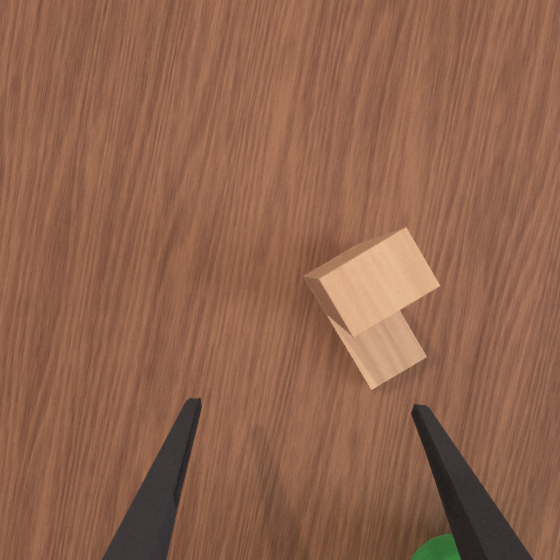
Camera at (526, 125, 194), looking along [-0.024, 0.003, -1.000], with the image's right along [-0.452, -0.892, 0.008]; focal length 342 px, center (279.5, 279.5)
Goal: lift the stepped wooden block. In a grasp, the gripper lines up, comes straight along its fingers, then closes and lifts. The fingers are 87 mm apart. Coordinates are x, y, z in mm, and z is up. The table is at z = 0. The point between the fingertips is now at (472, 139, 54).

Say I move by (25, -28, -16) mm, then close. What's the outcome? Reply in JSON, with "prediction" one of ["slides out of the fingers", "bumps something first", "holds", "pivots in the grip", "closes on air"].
{"prediction": "slides out of the fingers"}

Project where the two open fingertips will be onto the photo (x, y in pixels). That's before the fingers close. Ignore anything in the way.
(239, 313) and (429, 318)
